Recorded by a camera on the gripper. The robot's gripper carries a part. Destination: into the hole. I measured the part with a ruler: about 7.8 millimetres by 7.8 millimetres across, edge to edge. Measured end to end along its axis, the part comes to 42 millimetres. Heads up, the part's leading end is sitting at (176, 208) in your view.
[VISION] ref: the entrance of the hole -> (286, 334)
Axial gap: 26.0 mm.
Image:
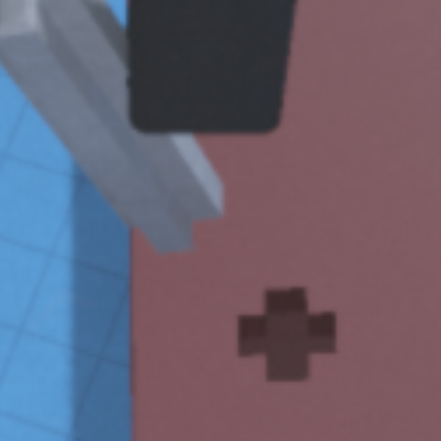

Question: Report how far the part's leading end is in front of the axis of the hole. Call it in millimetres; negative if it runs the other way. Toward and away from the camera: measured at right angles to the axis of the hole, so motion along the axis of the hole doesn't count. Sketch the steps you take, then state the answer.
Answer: Tip at (176, 208), hole at (286, 334)
Gap along the axis ≈ 26.0 mm
Pushed straight in, it lands at (196, 312)
Its miss has a component of 32.2 px away from the viewer
Scale that way ≈ 10.43 px/mm
Offset = 32.2 / 10.43 = 3.1 mm
Final answer: -3.1
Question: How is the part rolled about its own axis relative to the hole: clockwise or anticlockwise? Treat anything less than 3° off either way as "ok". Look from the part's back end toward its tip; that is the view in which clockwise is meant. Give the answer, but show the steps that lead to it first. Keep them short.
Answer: Across its tip, its midline runs from (136, 212) to (217, 203)
Matched to the hole, that would run from (136, 212) to (217, 203)
So it's rolled about 0°
Final answer: ok
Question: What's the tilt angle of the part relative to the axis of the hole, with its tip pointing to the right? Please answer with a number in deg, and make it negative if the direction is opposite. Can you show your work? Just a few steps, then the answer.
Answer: Tip at (176, 208)
30 mm back along its center line: (67, 53)
If it were straight, that would be at (145, 42)
The difference has a component of 79.4 px to the left
At about 14.99 px/mm, that's 79.4 / 14.99 = 5.3 mm
Its back end leans asin(5.3 / 30) = 10° that way, so its tip points to the right
Final answer: 10
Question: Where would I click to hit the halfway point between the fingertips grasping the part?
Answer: (52, 83)
